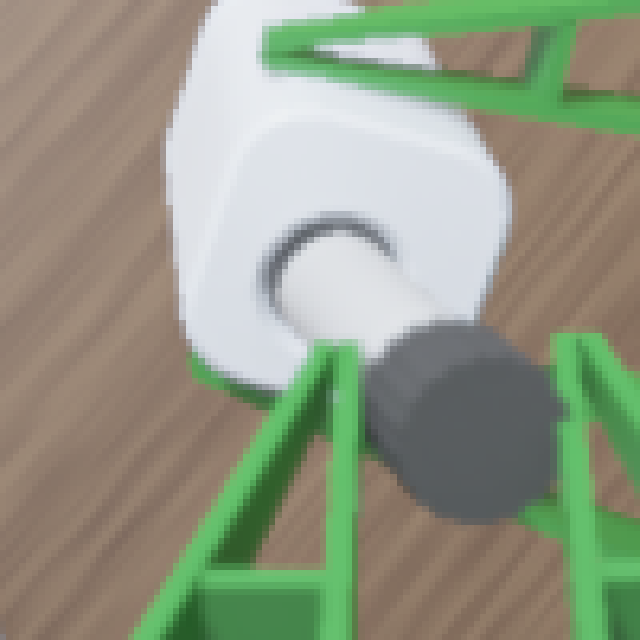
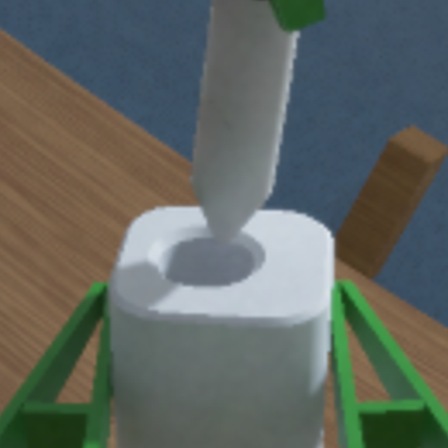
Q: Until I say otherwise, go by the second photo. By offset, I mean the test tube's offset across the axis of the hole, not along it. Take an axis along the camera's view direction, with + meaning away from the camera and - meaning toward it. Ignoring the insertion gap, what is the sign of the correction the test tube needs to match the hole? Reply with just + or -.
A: -
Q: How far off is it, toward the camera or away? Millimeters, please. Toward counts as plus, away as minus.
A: -2.6 mm
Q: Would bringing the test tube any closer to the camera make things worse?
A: No
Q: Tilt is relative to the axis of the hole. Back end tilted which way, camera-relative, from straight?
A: Toward the camera.
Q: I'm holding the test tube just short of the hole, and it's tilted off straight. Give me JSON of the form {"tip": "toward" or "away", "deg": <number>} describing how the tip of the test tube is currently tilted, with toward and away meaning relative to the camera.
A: {"tip": "away", "deg": 8}
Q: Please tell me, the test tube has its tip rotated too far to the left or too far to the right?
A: Too far to the left.
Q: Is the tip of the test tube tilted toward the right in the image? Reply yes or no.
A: no
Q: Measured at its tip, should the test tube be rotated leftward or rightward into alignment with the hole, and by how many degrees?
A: Rightward, 6°
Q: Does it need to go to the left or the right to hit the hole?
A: left
